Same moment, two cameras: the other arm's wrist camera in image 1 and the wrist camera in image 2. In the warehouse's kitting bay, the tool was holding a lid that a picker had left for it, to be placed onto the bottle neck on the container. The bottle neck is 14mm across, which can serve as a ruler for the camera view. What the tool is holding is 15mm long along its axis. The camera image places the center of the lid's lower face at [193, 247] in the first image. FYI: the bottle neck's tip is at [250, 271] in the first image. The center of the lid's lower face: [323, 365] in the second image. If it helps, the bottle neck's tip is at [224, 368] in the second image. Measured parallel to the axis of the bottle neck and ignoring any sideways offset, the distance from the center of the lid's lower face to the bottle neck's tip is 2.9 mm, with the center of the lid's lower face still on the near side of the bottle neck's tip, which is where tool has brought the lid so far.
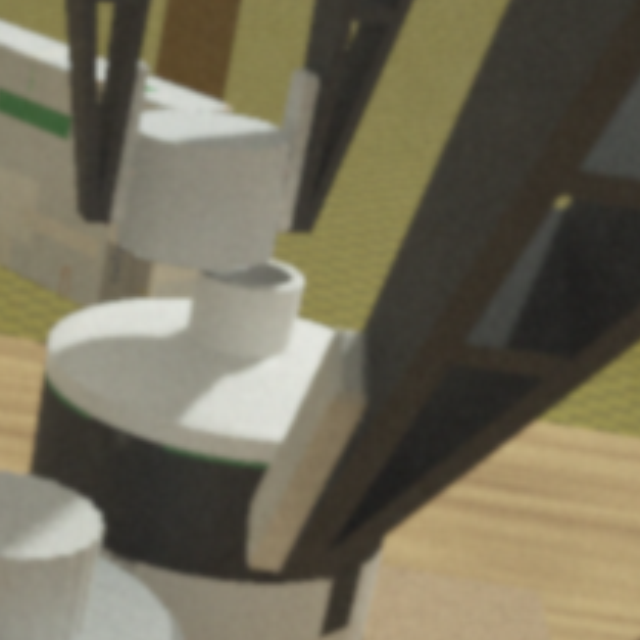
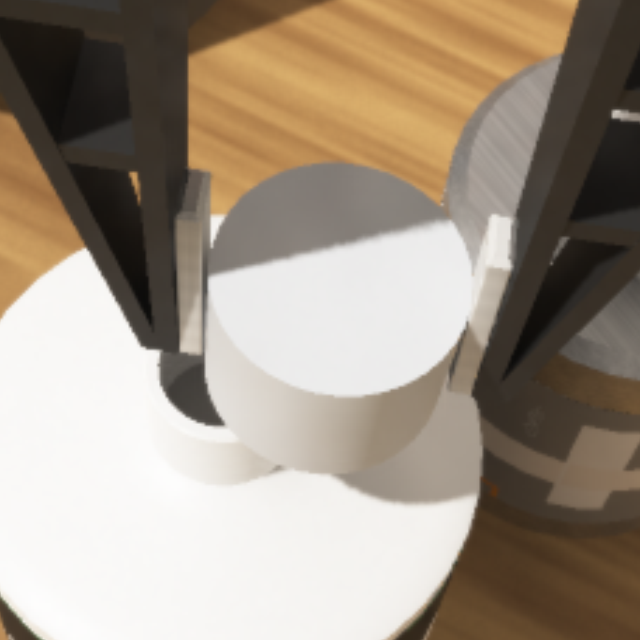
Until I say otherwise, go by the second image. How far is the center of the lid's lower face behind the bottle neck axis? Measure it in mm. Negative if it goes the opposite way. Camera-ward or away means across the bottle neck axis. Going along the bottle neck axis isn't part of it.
0
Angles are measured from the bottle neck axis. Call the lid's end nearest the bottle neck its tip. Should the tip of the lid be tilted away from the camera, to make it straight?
No
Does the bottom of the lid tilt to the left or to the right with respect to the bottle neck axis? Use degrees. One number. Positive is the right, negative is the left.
-1.3
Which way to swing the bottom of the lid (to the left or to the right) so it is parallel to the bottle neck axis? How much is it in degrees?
1.3° right
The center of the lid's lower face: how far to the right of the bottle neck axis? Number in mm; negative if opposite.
9
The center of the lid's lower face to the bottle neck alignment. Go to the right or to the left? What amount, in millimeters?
9 mm left
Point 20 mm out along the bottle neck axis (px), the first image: [279, 121]
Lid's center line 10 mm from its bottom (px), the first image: [204, 171]
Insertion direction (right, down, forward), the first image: [-0.11, 0.88, 0.46]
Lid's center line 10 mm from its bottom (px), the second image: [334, 309]
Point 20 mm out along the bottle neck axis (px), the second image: [226, 241]
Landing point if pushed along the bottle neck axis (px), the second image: [321, 381]
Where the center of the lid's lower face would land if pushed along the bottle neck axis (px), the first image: [189, 268]
